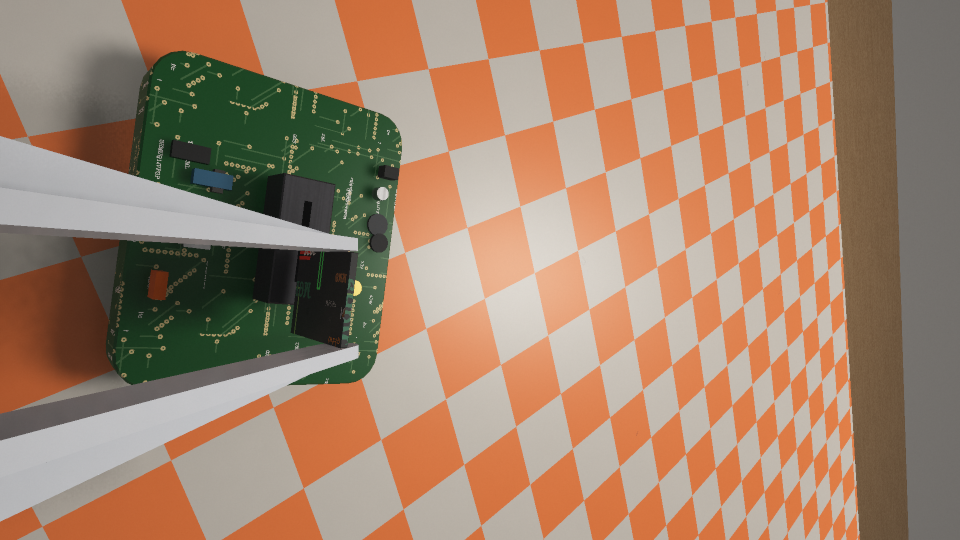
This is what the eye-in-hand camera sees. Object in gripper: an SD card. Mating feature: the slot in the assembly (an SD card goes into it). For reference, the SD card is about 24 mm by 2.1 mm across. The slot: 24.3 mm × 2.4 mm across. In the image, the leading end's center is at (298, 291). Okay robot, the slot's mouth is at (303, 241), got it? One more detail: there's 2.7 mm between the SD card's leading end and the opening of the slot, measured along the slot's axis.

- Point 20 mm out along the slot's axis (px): (332, 243)
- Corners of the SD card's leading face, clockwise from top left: (300, 250), (306, 251), (297, 332), (290, 332)
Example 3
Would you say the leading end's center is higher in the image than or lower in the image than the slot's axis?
Lower
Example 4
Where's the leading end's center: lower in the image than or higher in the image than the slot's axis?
Lower
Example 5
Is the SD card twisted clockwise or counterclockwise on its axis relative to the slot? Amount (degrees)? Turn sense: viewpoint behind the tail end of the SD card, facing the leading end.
0°
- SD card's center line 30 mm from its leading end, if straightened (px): (345, 302)
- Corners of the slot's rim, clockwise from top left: (304, 200), (312, 202), (302, 282), (294, 281)
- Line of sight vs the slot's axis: 22°
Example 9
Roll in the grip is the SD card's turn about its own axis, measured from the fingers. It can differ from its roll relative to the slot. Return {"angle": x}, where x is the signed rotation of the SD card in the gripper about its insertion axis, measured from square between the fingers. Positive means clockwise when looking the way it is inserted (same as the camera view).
{"angle": 6}
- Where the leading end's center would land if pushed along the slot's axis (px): (295, 291)
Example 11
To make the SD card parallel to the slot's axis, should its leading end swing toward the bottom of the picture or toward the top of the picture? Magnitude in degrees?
Up, 1°
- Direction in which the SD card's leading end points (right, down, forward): [-0.64, -0.03, 0.76]
